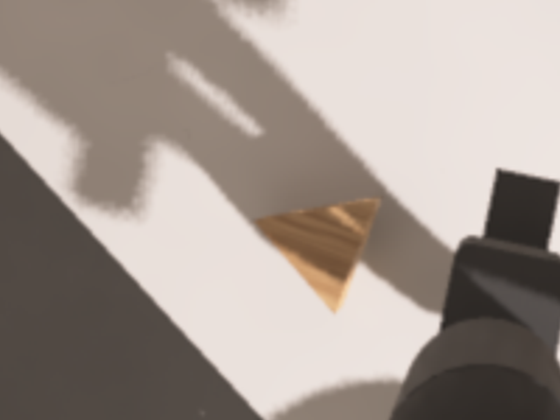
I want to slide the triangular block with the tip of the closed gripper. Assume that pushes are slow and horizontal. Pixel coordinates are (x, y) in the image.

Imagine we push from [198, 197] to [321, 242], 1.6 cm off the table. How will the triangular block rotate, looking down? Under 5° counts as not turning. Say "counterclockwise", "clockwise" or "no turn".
no turn
